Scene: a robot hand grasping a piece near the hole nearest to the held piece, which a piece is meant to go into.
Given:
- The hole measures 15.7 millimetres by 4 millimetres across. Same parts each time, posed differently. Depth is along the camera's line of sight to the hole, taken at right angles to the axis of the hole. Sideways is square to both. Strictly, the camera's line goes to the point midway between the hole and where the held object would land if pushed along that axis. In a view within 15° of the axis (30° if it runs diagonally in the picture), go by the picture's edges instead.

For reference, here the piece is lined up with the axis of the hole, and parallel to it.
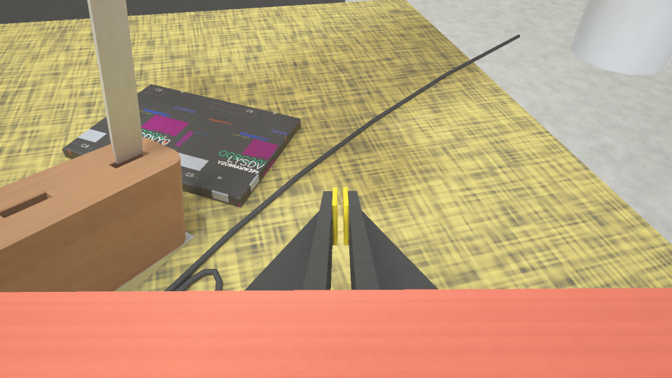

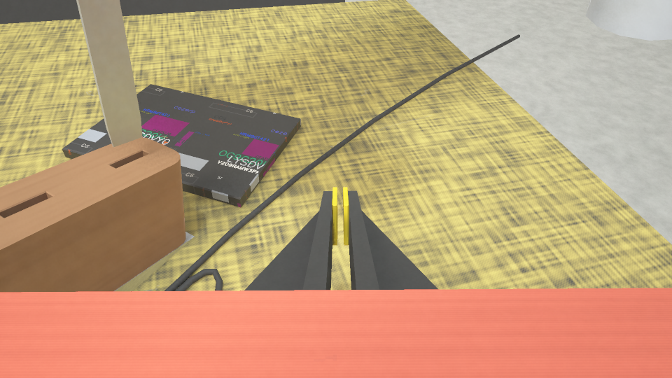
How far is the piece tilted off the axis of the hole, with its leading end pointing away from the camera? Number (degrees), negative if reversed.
1

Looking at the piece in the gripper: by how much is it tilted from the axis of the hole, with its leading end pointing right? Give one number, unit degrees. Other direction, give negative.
3
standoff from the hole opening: 8.7 mm

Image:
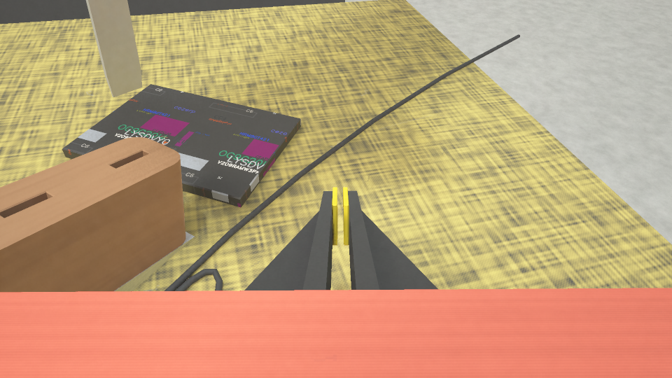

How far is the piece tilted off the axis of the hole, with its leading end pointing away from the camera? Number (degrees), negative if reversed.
3

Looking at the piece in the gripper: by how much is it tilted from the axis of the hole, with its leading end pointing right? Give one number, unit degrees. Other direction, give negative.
4
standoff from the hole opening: 28.1 mm

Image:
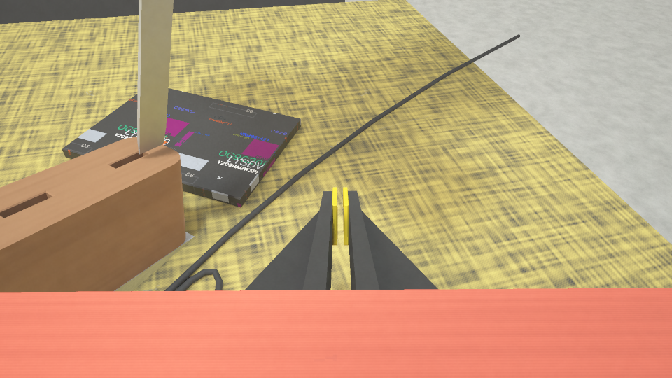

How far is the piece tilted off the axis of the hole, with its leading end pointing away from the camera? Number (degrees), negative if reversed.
8

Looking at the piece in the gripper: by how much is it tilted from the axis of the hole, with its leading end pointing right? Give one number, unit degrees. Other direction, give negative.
-6
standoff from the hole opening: 2.3 mm

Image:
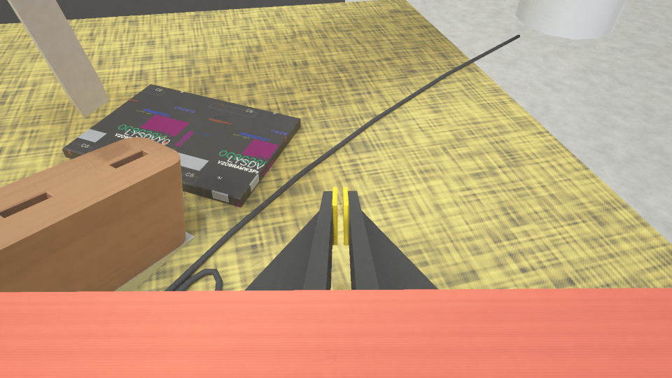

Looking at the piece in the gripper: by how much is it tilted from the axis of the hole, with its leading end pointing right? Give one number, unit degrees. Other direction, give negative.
18
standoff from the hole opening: 22.4 mm

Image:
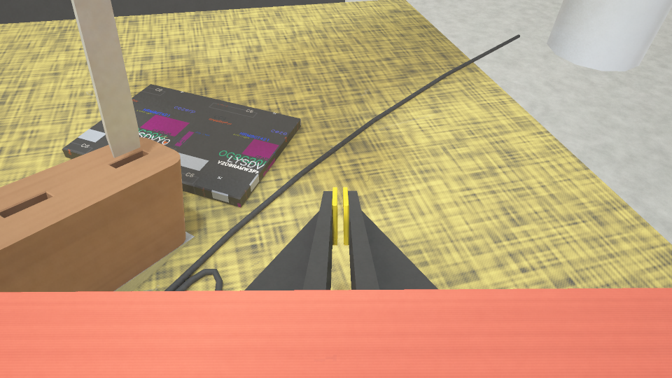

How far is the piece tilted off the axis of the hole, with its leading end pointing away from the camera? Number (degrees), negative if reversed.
-7

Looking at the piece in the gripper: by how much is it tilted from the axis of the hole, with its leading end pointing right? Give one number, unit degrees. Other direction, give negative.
4
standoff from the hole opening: 4.4 mm

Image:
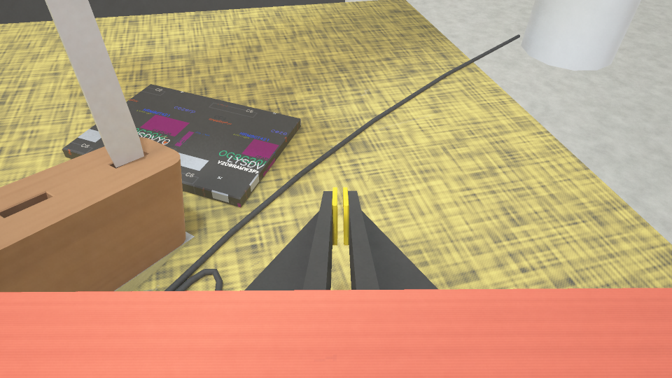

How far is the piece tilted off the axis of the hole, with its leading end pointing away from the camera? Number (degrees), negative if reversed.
-16

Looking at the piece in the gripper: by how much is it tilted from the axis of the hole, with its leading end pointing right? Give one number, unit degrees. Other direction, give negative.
12
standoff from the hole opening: 0.7 mm

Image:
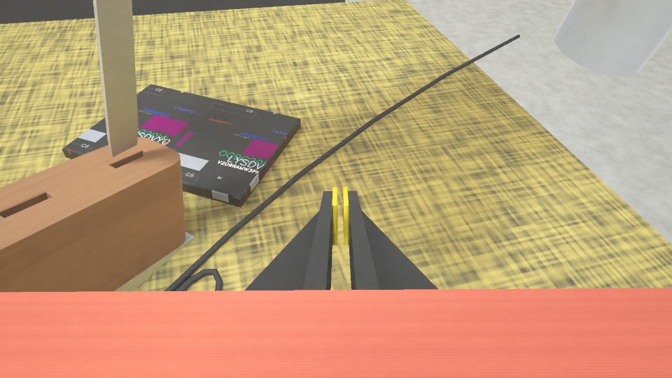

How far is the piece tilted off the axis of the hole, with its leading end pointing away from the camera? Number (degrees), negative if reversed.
9

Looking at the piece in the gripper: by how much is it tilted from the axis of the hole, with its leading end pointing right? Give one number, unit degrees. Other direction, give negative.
-3
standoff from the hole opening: 4.3 mm
